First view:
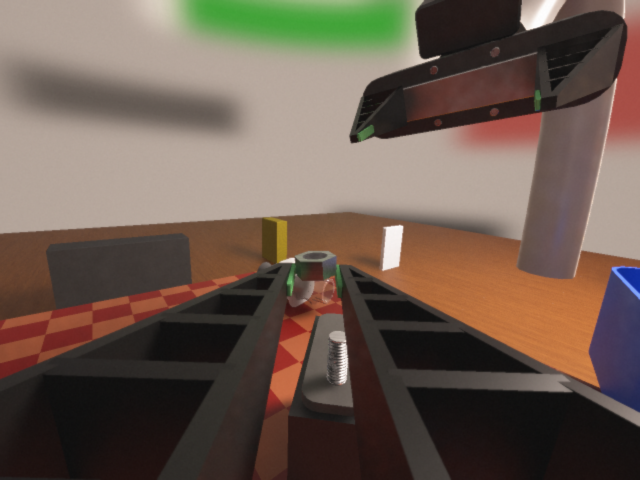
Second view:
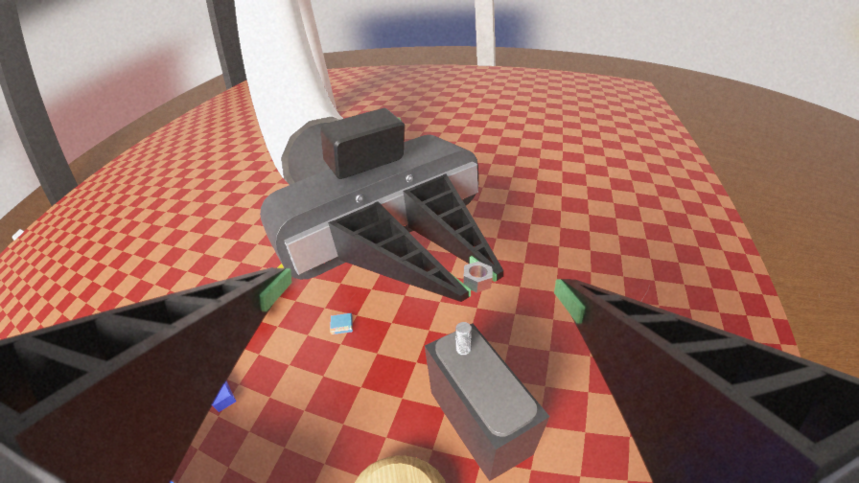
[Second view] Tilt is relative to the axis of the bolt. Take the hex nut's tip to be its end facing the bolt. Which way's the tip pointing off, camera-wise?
Toward the camera.
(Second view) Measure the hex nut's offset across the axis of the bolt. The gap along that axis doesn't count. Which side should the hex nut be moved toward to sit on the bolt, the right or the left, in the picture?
left
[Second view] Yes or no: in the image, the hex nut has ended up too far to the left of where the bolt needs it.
No
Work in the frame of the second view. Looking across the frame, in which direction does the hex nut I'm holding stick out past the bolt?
To the right.
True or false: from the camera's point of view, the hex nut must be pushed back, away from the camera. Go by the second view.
False
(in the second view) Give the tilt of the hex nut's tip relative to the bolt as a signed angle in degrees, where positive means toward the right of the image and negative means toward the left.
-4°
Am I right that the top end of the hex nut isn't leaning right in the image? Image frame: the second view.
No
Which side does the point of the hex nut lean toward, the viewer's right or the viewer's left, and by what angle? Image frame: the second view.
The viewer's left, 4°
